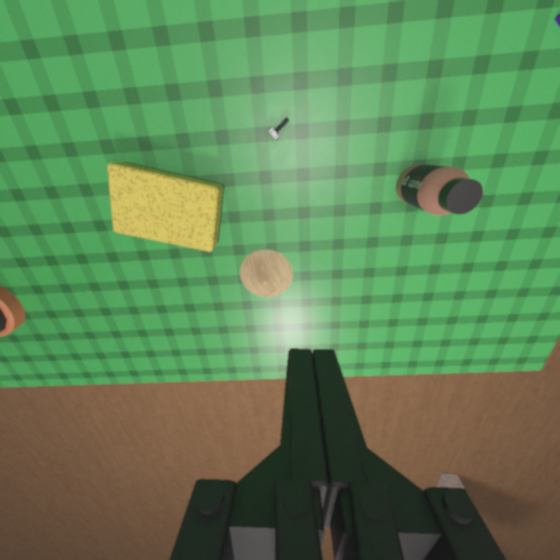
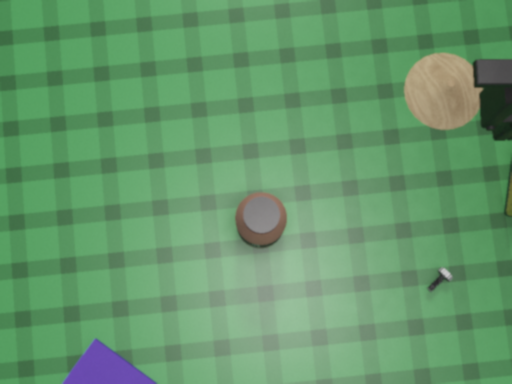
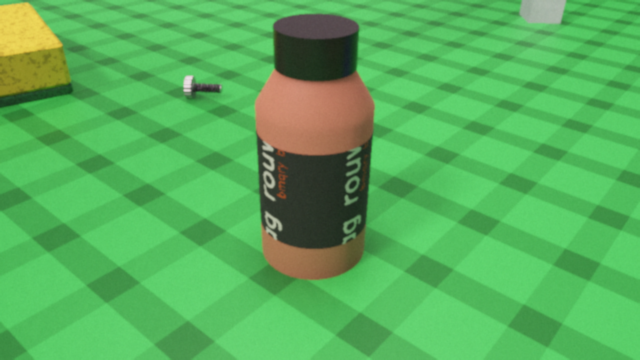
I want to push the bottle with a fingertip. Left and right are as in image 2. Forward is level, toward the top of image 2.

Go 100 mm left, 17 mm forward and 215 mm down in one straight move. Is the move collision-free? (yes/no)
yes
